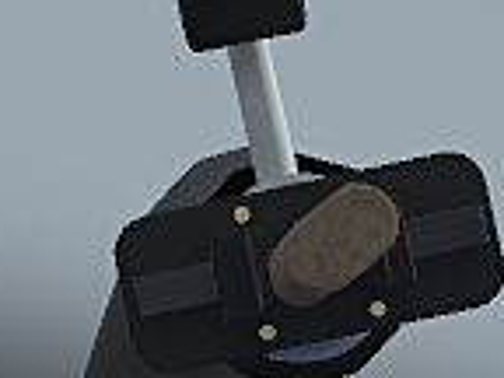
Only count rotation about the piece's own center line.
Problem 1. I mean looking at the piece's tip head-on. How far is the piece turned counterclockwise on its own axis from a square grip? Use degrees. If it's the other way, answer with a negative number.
26
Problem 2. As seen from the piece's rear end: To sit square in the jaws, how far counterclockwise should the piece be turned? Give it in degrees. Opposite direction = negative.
26
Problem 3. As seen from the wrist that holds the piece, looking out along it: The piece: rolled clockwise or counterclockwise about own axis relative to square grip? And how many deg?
Clockwise, 26°
